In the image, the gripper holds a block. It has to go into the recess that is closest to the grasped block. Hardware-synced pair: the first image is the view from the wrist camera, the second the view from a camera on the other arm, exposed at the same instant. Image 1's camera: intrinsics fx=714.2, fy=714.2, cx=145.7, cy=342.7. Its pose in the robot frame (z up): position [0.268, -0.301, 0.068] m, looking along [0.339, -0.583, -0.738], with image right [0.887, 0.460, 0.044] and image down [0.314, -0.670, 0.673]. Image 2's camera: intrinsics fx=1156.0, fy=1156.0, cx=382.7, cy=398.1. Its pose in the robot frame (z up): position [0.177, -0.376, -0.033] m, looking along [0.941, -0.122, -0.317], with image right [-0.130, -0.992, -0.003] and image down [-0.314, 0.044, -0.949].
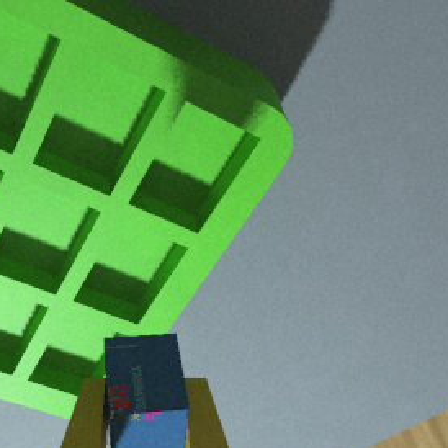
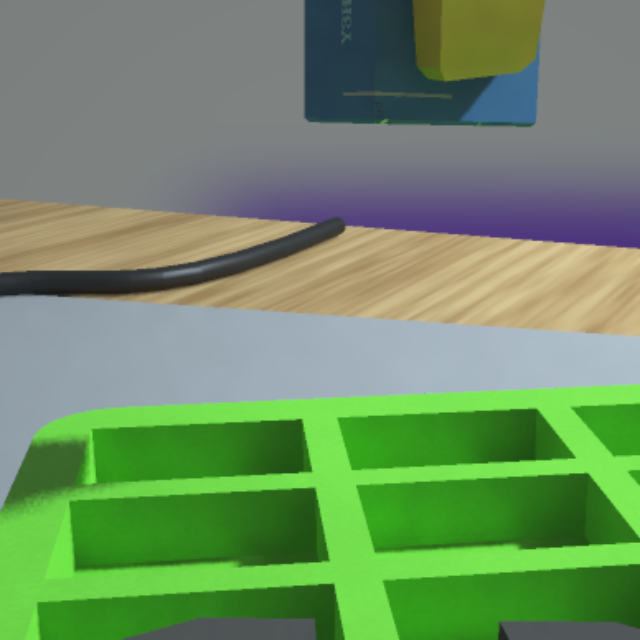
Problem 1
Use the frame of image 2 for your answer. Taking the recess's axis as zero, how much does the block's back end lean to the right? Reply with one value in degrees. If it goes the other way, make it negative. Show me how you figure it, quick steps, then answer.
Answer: Leading end at (420, 124)
10 mm back along its center line: (422, 41)
If it were straight, that would be at (421, 40)
The difference has a component of 1.6 px to the right
At about 8.15 px/mm, that's 1.6 / 8.15 = 0.2 mm
Its back end leans asin(0.2 / 10) = 1° that way, so its leading end points to the left
So: 1
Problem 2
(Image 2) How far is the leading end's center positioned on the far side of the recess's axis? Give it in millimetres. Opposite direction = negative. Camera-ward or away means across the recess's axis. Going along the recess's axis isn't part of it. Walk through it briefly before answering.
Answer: Image 2: leading end at (420, 124), recess at (450, 436)
Image 1: leading end at (139, 372), recess at (129, 275)
Let g be the gap along the axis, d the offset away from image 2's camera, and s the offset to the right in image 2
s ≈ -4.5 mm
In image 2 it looks 39.0 mm out along the axis: 0.94 g + 0.35 d + 0.01 s = 39.0
In image 1 it looks 1.4 mm across the axis (right is positive): 0.78 d - 0.62 s = 1.4
Solving: g = 42.2 mm, d = -1.8 mm
So: -1.8
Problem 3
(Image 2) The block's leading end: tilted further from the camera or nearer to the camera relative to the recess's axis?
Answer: nearer
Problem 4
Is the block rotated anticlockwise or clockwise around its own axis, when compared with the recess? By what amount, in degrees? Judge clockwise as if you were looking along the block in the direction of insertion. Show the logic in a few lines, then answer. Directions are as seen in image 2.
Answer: Across its leading end, its midline runs from (341, 123) to (493, 125)
Matched to the recess, that would run from (326, 122) to (512, 126)
So it's rolled about 27° anticlockwise
So: anticlockwise, 27°
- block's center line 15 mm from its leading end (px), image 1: (146, 425)
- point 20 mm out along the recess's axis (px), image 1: (131, 323)
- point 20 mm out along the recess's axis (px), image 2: (453, 295)
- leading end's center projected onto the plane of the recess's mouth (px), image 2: (418, 441)
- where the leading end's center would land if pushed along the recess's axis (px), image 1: (133, 261)
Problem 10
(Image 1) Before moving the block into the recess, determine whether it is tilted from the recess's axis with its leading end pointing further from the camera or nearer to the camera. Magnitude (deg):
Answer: nearer, 4°
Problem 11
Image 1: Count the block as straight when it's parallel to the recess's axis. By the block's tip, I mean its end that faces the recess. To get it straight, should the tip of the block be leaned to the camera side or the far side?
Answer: Lean it 4° to the far side.
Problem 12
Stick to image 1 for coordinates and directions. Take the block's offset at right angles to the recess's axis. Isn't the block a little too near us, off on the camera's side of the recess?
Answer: Yes
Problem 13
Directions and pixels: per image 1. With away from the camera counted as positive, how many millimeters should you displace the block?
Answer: 4.6 mm
